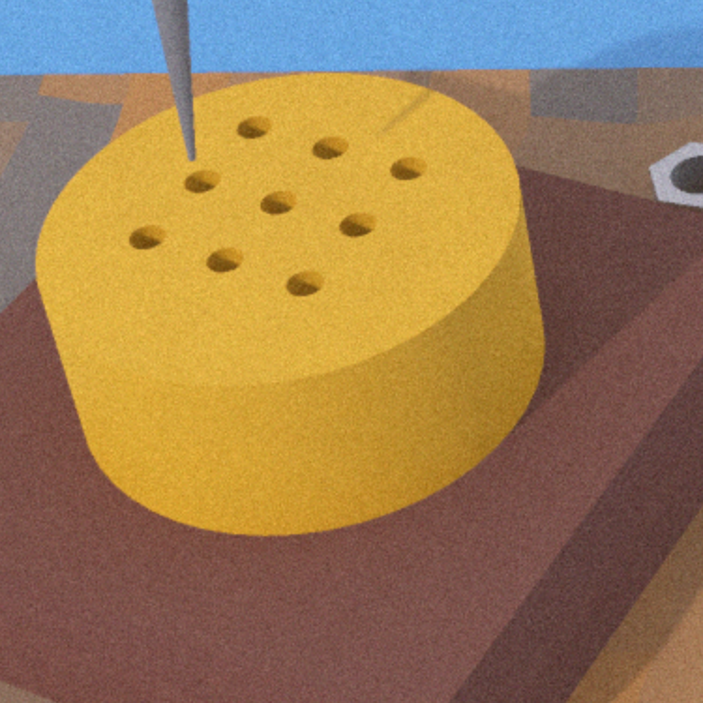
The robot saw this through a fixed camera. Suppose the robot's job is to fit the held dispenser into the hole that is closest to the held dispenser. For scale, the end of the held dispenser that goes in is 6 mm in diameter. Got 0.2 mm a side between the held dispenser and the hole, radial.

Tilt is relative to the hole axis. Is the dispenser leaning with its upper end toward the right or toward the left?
Its upper end is leaning toward the right.
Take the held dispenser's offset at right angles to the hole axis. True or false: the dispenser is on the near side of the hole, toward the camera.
True
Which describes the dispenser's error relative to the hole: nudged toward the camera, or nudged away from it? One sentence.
It's nudged toward the camera.
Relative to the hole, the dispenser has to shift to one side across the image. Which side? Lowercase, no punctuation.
right
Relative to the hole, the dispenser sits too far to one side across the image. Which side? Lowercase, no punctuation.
left
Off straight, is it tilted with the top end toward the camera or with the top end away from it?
Top away
